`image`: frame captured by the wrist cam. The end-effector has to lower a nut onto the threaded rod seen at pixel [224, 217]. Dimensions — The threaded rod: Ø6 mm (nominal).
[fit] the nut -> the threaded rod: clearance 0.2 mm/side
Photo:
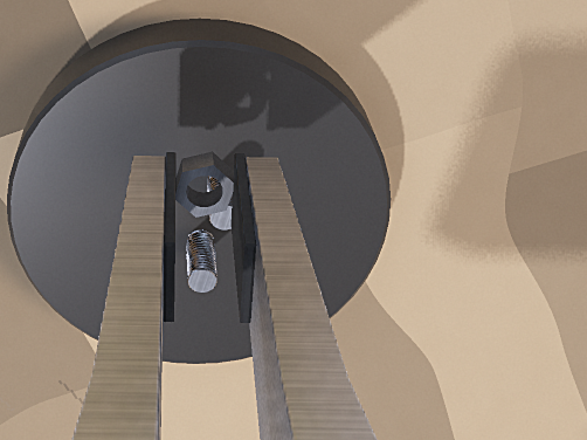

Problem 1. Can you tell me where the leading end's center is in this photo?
[203, 176]

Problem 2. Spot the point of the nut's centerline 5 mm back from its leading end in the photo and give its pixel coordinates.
[204, 191]

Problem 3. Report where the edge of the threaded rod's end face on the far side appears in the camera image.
[225, 230]

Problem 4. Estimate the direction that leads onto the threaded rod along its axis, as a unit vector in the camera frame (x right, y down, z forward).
[0.01, -0.52, 0.85]

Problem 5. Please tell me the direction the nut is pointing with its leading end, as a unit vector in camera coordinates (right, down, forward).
[0.01, -0.52, 0.85]

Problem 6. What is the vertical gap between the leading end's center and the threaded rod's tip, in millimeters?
1.9

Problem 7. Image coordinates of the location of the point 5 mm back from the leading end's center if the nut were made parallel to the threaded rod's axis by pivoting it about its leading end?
[204, 191]

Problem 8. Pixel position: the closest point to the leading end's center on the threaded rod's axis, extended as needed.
[225, 223]

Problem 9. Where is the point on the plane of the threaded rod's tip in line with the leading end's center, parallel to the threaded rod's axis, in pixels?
[203, 171]

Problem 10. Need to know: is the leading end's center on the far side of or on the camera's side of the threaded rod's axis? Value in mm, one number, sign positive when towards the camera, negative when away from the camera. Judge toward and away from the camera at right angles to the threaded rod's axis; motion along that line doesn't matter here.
10.3

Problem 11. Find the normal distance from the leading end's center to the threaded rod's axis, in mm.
10.8
